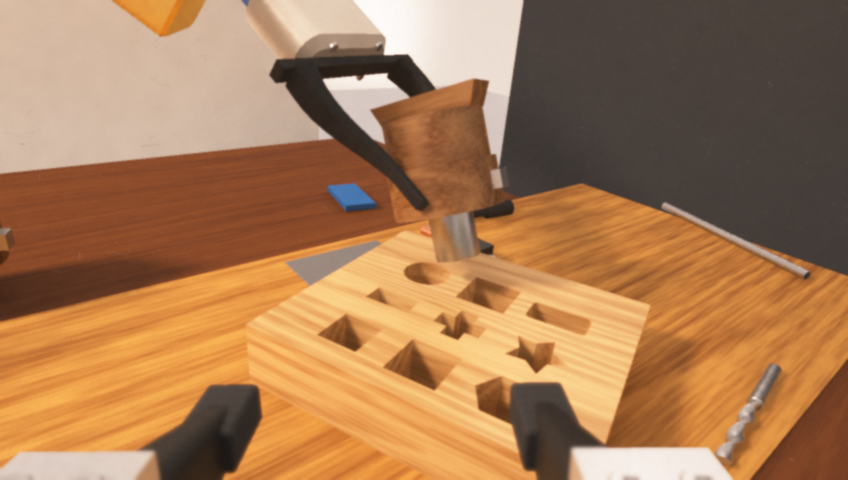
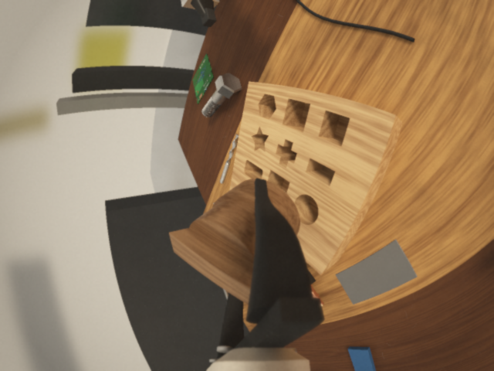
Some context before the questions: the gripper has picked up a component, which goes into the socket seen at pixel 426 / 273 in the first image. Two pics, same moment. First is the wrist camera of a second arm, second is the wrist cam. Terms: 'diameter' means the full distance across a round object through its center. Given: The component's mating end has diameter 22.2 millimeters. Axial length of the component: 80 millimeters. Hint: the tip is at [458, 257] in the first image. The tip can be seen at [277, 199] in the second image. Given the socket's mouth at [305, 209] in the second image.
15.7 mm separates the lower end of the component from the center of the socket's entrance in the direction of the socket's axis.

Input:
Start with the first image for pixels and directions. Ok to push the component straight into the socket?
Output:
No. Tilt the component's rear end 17 degrees right and 17 degrees to the near side, pivoting on its tip. Move the component 15.1 mm left and 9.5 mm to the far side. Then guide it straight in.
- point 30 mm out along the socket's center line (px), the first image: [431, 220]
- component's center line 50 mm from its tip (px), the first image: [439, 157]
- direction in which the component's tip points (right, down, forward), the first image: [0.19, 0.97, 0.12]
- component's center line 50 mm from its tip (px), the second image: [241, 238]
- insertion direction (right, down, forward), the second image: [0.81, -0.13, 0.58]
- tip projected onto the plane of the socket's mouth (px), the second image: [290, 196]
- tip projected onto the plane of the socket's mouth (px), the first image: [455, 285]

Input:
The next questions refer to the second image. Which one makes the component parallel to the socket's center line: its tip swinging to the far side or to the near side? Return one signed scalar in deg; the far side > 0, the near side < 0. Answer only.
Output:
-11

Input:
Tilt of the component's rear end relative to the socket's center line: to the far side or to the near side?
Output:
near side
